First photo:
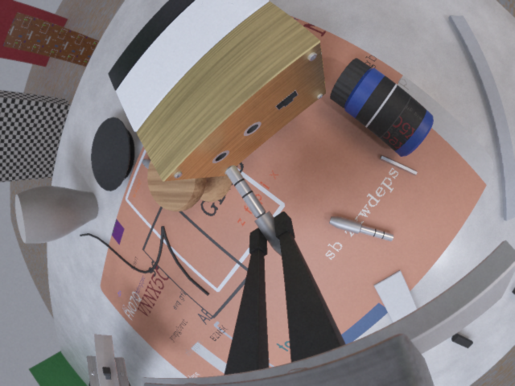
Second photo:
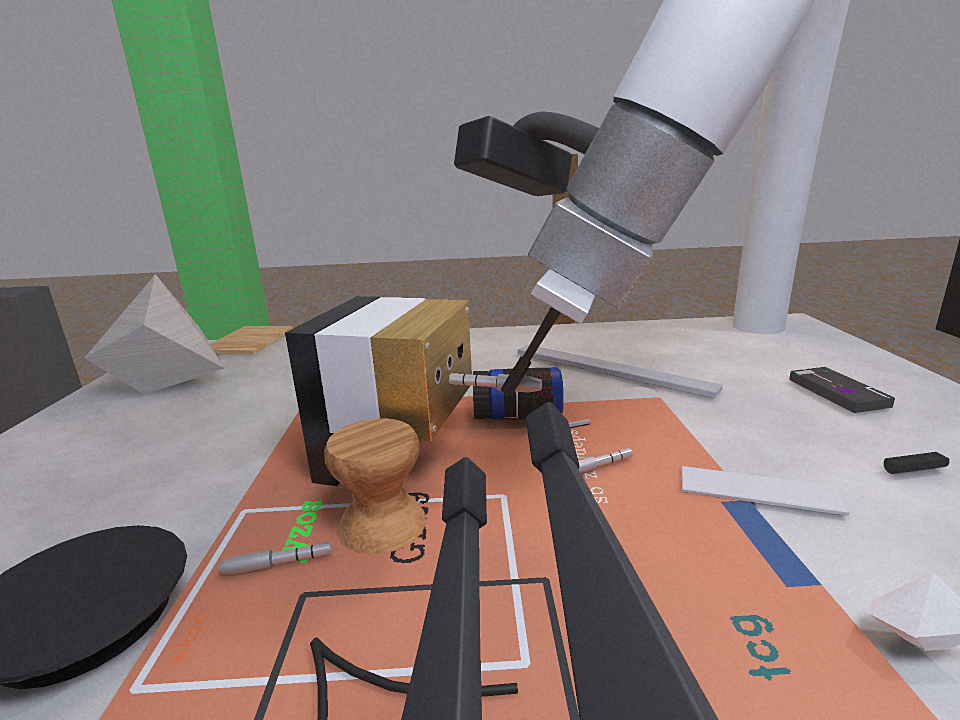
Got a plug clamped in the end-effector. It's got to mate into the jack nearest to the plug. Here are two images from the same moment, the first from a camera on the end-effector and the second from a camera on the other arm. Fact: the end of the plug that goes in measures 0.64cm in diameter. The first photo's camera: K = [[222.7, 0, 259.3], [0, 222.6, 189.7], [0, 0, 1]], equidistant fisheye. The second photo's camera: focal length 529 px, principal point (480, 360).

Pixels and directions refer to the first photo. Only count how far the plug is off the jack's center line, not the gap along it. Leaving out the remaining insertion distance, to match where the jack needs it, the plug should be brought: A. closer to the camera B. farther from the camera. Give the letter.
A

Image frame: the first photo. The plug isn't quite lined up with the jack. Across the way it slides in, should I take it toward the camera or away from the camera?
toward

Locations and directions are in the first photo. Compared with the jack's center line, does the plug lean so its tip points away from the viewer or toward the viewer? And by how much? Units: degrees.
0 deg
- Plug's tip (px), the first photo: (229, 167)
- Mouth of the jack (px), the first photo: (220, 156)
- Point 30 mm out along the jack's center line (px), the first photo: (254, 203)
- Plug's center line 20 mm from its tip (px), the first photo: (250, 199)
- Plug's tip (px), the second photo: (449, 378)
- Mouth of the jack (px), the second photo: (438, 375)
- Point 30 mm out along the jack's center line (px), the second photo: (487, 378)
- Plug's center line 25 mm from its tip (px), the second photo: (490, 381)
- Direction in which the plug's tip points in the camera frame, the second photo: [-0.96, -0.06, 0.29]
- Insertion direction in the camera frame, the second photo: [-0.96, -0.05, 0.26]
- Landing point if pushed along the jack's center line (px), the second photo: (438, 377)
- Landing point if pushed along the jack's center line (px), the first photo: (222, 157)

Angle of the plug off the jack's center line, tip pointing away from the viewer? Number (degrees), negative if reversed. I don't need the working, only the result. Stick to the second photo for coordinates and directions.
2

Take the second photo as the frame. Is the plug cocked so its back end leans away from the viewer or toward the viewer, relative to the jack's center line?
Toward
